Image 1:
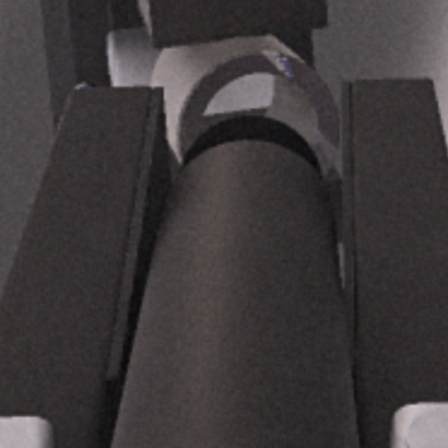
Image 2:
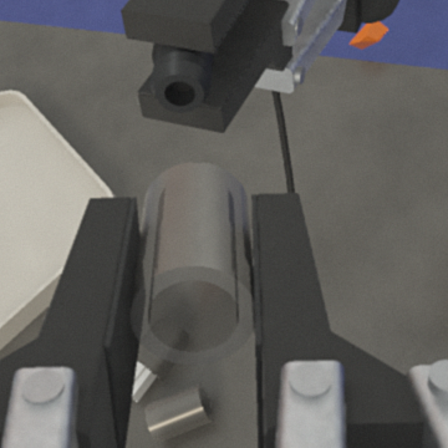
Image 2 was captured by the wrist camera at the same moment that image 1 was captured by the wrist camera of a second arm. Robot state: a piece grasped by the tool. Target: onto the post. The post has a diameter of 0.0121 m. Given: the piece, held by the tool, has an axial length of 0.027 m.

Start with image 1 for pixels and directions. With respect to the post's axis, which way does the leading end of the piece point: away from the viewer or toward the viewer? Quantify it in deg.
toward, 4°
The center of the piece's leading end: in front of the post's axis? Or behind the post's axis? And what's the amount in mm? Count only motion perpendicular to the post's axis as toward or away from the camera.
behind, 5.0 mm
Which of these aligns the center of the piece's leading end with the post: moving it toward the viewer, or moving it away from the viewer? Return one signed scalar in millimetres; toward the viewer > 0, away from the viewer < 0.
5.0
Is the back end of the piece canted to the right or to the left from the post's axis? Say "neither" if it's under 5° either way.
left
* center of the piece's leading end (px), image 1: (259, 133)
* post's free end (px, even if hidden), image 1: (251, 175)
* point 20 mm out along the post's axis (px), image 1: (254, 114)
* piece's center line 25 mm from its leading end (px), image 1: (225, 91)
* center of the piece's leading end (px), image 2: (196, 206)
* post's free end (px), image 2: (179, 93)
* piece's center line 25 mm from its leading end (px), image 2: (193, 306)
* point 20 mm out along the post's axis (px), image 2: (171, 161)
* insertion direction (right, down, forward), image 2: [0.01, -0.58, 0.82]
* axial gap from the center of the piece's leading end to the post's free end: 31.4 mm
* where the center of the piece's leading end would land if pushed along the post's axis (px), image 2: (205, 93)
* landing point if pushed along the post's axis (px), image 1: (255, 232)
